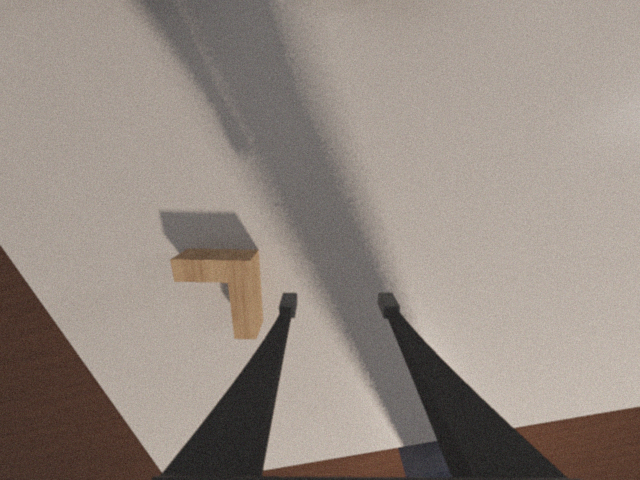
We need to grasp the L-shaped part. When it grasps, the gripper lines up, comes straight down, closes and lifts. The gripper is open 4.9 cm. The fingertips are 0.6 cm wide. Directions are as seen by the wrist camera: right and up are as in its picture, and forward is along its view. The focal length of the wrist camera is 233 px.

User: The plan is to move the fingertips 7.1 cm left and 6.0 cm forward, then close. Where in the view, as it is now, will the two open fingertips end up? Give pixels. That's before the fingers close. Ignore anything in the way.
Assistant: (222, 280) and (278, 281)

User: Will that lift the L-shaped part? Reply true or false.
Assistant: true

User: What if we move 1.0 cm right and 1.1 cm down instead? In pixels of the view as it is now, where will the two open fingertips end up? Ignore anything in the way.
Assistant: (314, 316) and (394, 316)

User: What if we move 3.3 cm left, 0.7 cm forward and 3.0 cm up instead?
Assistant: (247, 249) and (323, 249)

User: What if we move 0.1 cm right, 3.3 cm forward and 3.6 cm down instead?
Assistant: (303, 334) and (368, 334)

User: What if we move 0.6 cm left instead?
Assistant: (288, 298) and (368, 298)
